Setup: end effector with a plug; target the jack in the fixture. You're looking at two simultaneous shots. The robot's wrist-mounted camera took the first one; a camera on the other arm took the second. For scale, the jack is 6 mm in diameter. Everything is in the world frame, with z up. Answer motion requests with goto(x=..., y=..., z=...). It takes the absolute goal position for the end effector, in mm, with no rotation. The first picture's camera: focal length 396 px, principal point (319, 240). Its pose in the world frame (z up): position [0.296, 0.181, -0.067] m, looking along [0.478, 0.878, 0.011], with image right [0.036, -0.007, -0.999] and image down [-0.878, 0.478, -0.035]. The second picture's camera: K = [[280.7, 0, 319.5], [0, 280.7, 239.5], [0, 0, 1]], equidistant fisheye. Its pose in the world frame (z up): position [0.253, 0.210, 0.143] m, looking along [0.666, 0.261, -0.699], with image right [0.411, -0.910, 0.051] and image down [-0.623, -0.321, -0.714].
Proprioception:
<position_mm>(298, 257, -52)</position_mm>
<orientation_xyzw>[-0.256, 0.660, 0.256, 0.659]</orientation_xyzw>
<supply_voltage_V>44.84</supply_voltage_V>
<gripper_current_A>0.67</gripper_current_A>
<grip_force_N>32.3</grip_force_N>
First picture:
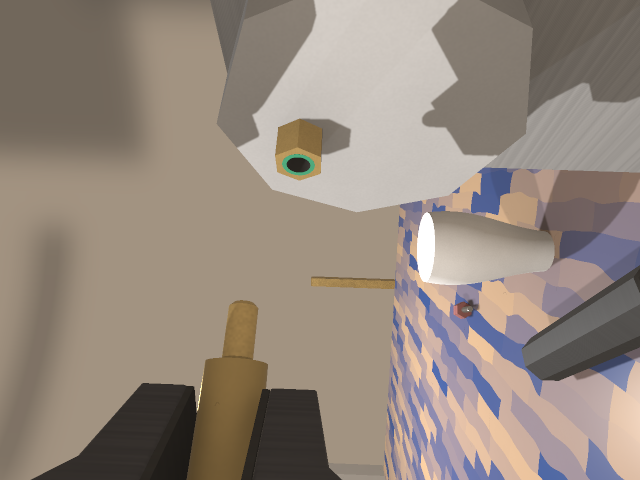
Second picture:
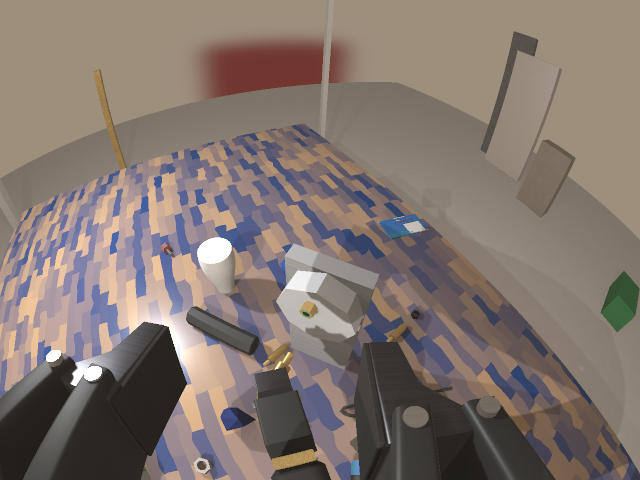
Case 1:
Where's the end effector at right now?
(298, 257, -52)
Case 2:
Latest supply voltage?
44.84 V
